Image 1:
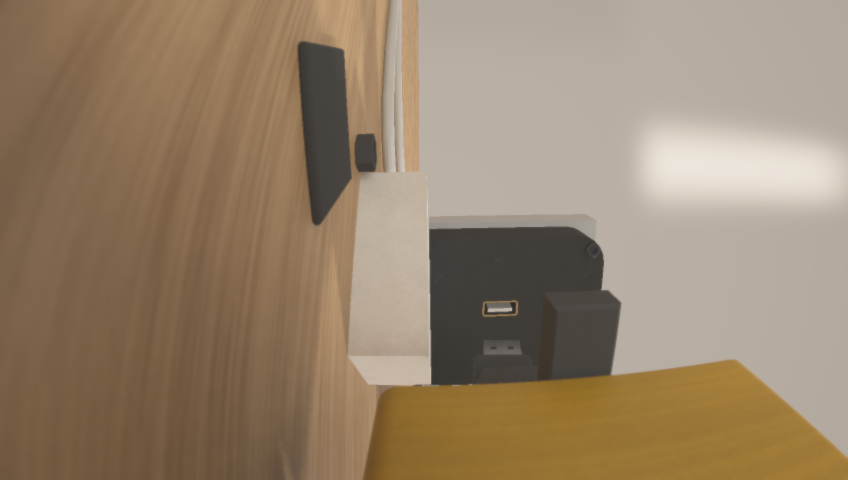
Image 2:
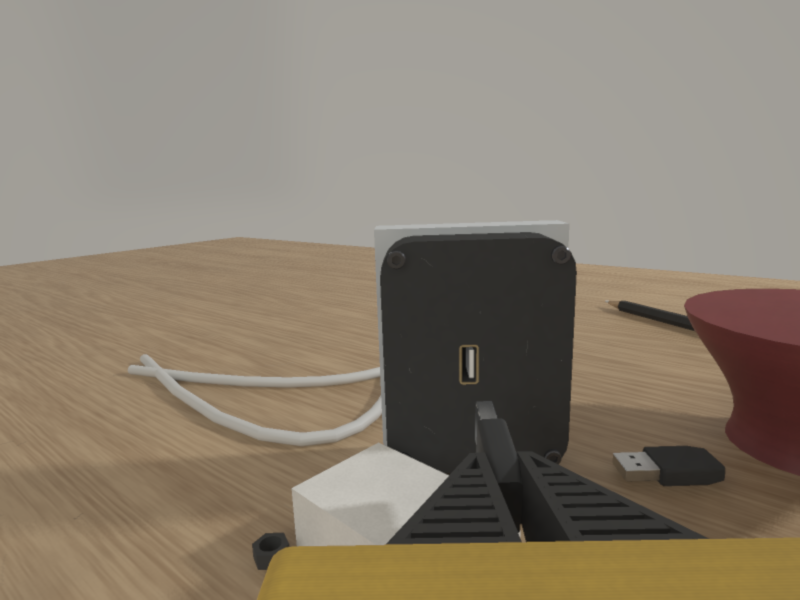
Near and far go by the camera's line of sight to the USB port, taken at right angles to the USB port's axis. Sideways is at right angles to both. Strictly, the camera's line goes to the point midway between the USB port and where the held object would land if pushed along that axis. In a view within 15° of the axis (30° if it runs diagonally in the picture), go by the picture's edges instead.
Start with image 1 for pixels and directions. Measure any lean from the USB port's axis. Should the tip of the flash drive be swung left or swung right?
It should be swung left.

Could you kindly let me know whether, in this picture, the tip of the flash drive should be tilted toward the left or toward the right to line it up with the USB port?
The tip should be tilted toward the left.

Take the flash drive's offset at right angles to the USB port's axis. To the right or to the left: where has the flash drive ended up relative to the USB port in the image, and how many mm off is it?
To the left, 4.0 mm
